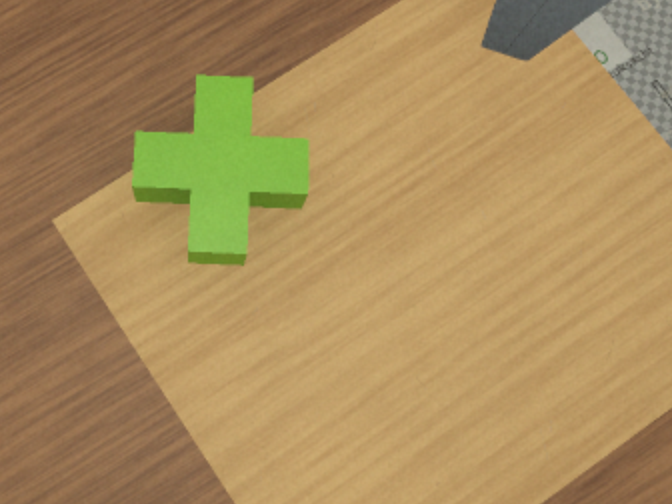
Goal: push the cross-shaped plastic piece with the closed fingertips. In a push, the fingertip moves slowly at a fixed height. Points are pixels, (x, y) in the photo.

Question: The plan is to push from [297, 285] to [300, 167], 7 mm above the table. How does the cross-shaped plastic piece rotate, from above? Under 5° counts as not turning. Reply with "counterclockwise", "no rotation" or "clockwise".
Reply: counterclockwise
